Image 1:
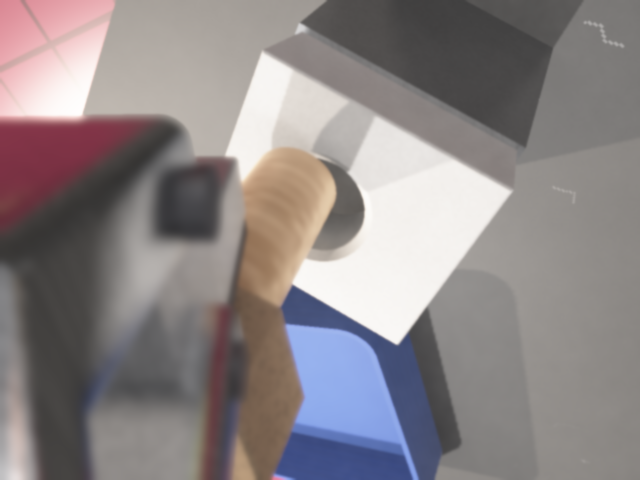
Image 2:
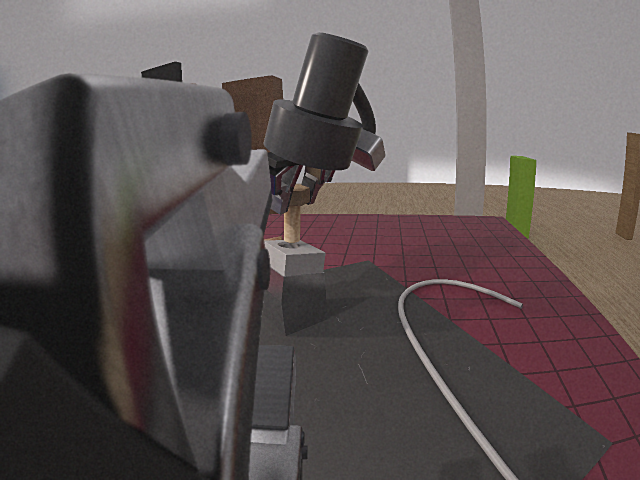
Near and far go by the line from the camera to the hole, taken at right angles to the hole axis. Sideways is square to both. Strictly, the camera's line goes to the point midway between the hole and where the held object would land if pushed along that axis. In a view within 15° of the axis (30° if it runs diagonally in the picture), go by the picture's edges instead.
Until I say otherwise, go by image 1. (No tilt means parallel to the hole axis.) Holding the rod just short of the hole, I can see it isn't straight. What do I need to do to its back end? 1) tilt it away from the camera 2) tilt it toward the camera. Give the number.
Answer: 2
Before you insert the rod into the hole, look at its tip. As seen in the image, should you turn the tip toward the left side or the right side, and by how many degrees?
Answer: The right side, 6 degrees
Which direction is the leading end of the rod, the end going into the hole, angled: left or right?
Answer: left
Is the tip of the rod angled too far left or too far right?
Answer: Too far left
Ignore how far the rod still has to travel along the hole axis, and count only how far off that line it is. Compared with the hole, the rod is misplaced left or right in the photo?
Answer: Left
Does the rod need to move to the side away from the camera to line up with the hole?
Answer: Yes
